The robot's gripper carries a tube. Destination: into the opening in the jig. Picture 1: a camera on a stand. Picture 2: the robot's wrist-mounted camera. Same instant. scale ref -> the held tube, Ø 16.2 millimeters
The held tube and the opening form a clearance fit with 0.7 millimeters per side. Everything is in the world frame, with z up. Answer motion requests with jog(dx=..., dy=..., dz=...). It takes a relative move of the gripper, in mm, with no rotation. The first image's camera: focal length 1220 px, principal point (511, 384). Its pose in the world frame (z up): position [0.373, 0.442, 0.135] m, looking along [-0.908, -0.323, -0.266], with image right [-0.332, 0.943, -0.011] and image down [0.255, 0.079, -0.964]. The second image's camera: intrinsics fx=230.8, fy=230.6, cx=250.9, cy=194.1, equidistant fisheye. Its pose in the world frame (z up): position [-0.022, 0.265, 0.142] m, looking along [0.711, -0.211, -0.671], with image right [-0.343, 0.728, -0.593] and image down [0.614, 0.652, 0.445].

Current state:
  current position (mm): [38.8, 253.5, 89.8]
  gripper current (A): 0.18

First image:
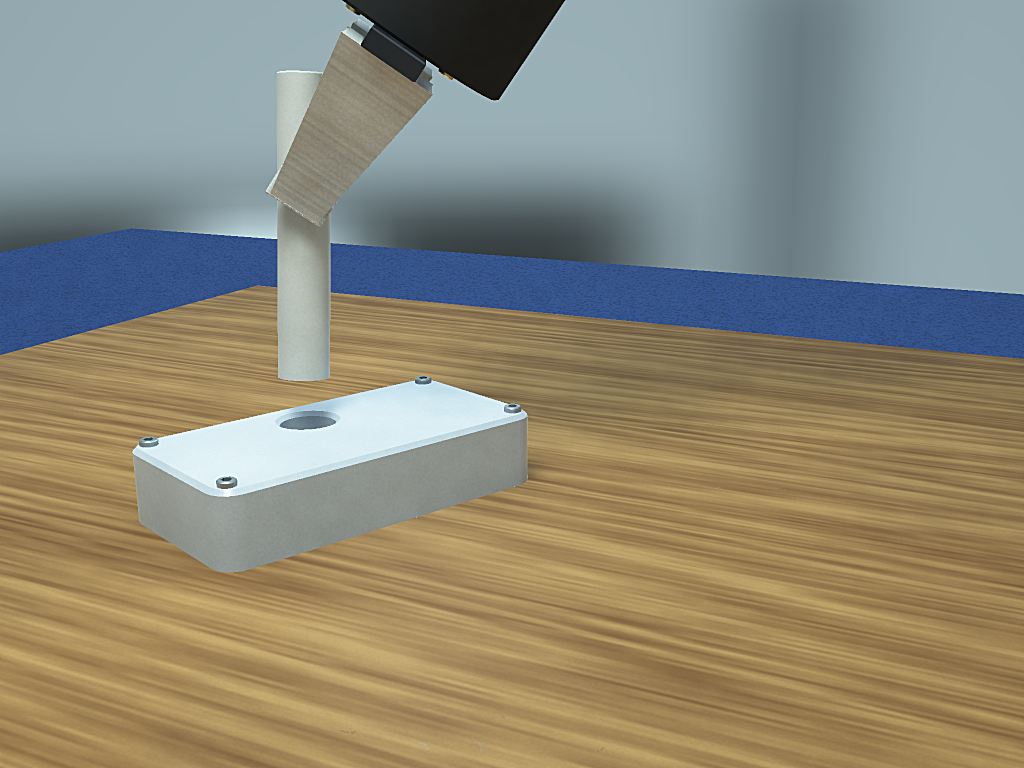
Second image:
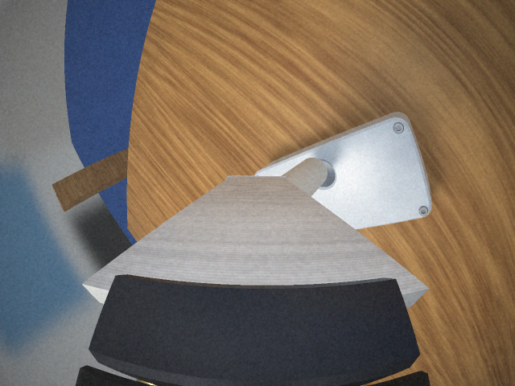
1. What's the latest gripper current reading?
0.18 A
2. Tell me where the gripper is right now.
[38.8, 253.5, 89.8]
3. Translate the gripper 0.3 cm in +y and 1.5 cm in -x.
jog(dx=-15.0, dy=3.0, dz=0.0)
